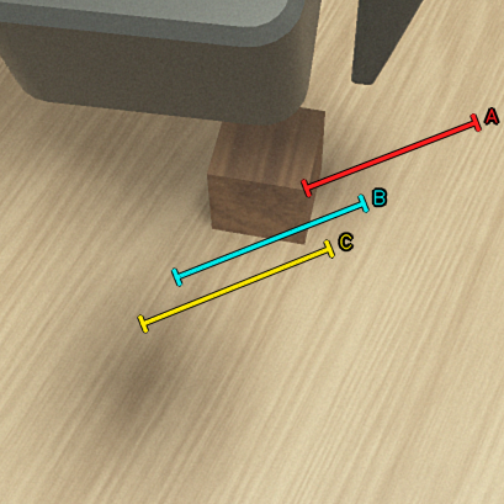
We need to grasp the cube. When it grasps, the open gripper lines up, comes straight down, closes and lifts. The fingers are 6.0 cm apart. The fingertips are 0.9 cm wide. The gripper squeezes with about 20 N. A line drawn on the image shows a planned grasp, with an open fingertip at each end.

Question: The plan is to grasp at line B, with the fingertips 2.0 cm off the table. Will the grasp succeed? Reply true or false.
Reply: false
